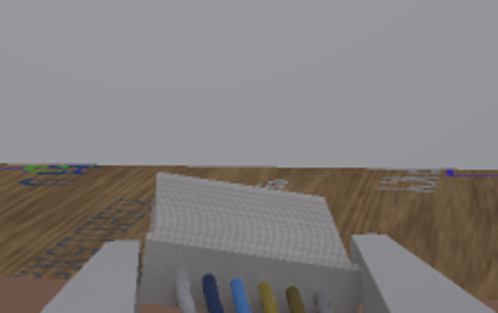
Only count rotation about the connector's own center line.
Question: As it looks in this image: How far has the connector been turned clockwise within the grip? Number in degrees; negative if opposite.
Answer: 10
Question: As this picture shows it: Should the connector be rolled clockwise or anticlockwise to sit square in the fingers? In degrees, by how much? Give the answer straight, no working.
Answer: 10° anticlockwise
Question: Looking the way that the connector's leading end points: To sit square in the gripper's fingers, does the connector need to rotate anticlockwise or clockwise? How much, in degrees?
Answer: 10° anticlockwise
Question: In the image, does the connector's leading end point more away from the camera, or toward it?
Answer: Away
